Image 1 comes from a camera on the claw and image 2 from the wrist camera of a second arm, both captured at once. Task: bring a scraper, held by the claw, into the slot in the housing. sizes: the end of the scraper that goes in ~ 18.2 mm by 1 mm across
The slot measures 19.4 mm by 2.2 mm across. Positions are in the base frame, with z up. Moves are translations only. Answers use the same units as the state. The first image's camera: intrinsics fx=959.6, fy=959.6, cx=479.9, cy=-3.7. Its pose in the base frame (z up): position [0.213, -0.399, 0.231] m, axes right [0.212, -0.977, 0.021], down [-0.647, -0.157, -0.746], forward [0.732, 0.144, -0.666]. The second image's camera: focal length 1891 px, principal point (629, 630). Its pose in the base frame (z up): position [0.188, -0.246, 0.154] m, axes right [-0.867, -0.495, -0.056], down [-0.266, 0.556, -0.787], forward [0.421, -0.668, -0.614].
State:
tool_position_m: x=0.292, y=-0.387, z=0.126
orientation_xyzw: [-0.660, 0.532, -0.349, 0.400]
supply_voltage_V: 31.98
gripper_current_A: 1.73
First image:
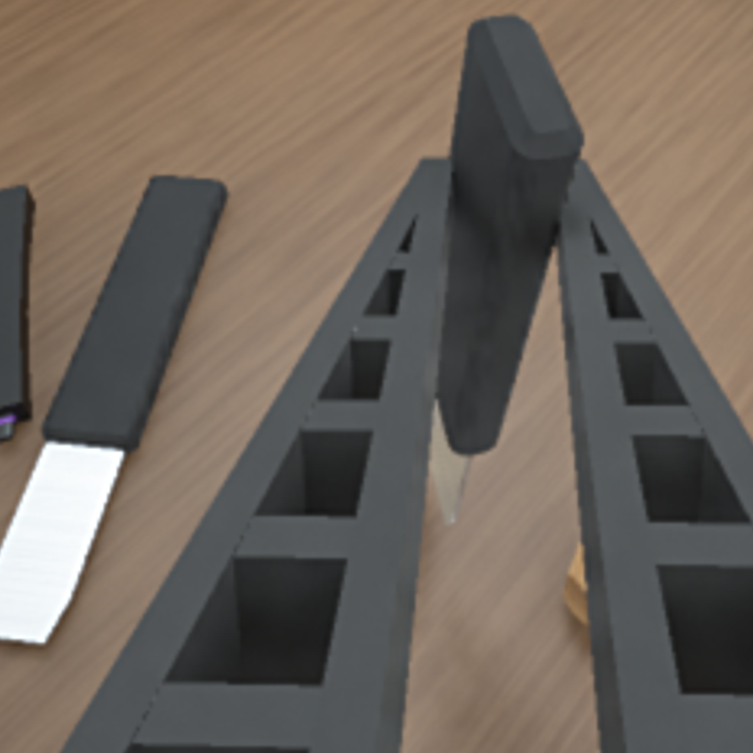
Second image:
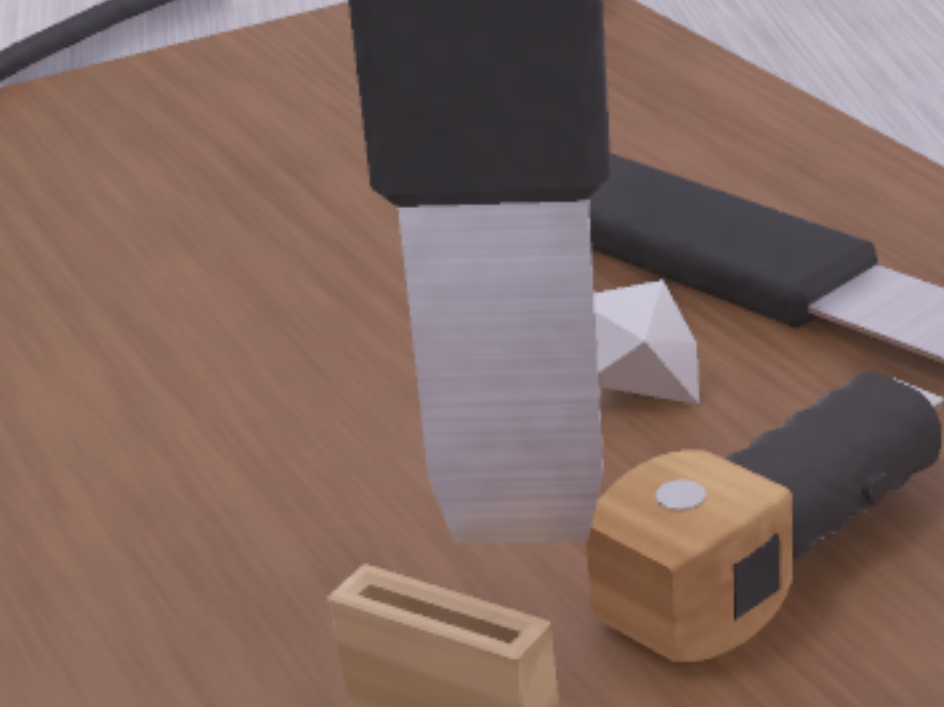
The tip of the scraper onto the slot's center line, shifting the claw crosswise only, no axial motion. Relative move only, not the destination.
x=0.004, y=0.010, z=0.000
